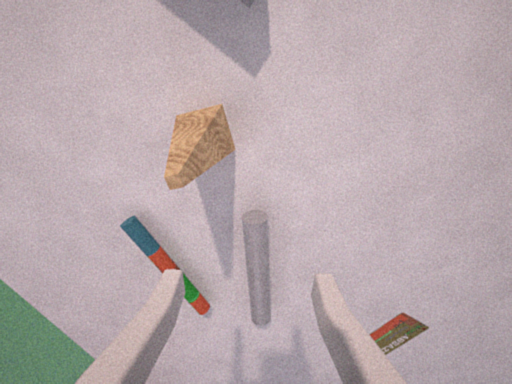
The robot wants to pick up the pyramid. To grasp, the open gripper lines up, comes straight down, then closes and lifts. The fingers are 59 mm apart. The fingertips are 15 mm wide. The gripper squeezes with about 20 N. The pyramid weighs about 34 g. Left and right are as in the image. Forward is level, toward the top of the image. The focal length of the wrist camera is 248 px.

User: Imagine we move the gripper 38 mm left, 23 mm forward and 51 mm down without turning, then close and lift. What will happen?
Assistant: It slips out as the fingers close.

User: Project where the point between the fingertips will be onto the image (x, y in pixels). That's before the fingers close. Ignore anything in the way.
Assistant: [185, 187]
